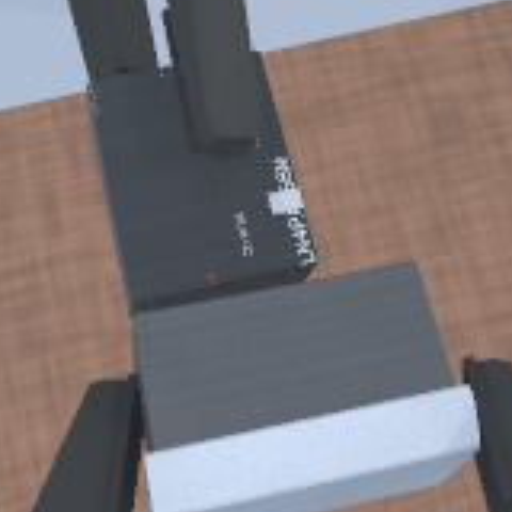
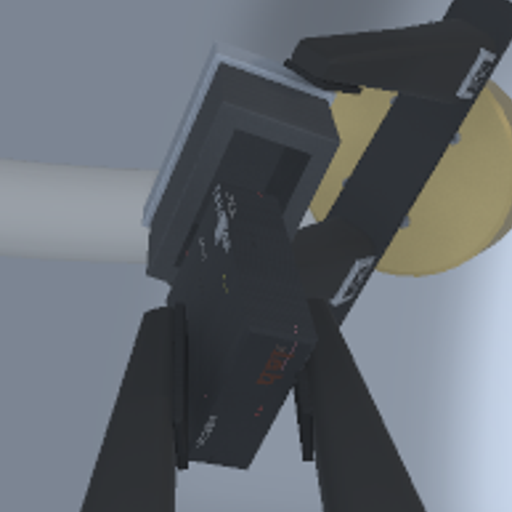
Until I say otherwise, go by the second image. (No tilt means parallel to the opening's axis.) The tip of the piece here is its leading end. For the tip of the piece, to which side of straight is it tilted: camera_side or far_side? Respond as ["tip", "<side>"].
["tip", "camera_side"]
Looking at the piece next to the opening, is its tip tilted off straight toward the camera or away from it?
Its tip is tilted off toward the camera.
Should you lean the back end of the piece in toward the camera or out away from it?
toward
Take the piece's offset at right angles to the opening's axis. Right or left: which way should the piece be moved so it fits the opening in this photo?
right
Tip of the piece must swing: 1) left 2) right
2
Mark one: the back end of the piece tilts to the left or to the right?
right
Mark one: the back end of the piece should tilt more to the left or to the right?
left
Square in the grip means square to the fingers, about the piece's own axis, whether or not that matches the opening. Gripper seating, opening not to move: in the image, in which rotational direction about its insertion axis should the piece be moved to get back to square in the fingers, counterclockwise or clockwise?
Counterclockwise
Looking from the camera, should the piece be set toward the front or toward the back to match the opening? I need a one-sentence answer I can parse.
It should be set toward the front.
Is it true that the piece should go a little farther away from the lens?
No
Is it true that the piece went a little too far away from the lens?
Yes
